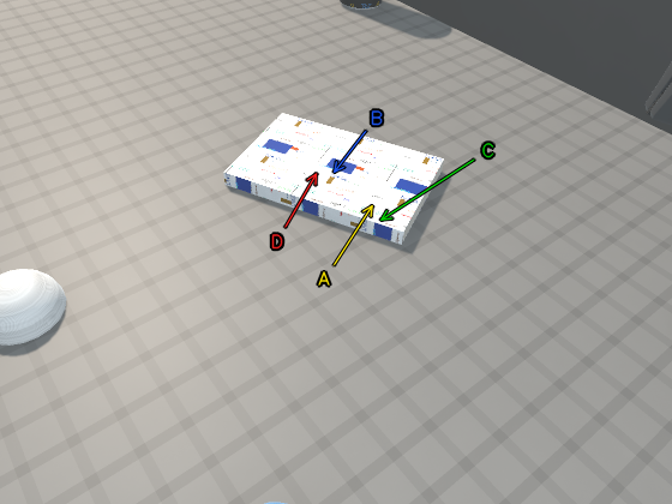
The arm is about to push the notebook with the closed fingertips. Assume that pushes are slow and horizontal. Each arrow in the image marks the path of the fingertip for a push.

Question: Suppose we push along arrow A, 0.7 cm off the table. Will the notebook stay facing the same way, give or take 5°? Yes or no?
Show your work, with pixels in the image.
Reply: The push goes from (334, 264) to (372, 206).
In the image, it goes mostly up.
The center of mass is at (335, 171).
The push's line passes right of the center of mass.
Pushing up, right of the center of mass, turns it counterclockwise.
Answer: No
